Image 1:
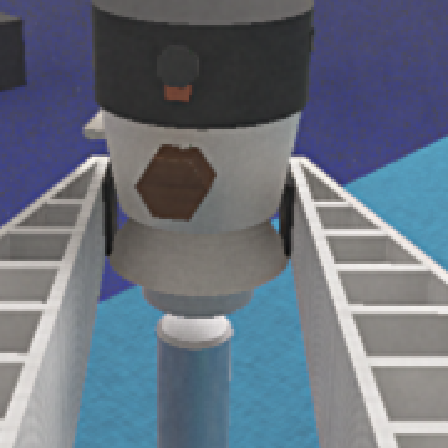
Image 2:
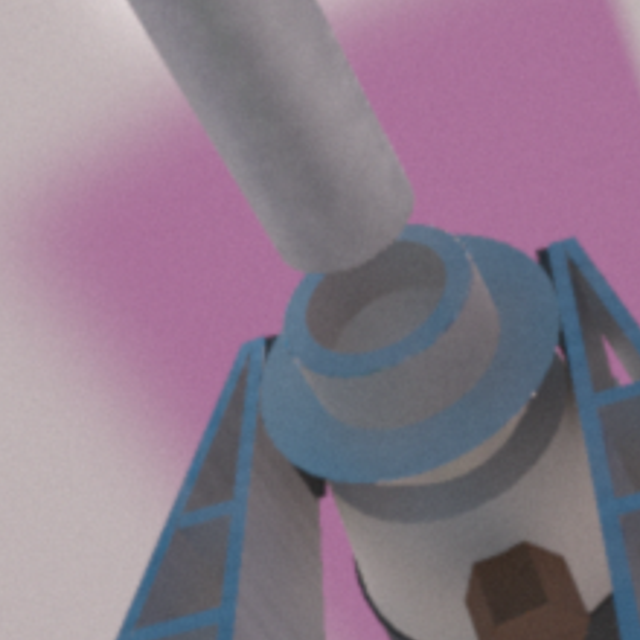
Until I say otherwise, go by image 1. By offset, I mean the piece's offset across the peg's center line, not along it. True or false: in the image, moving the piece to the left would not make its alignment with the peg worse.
True
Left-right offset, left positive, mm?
-0.7 mm
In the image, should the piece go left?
Yes
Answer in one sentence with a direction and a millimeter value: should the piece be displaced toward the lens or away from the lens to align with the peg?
It should be displaced 1.7 mm away from the lens.
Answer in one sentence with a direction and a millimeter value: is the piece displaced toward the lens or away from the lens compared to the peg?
It is displaced 1.7 mm toward the lens.
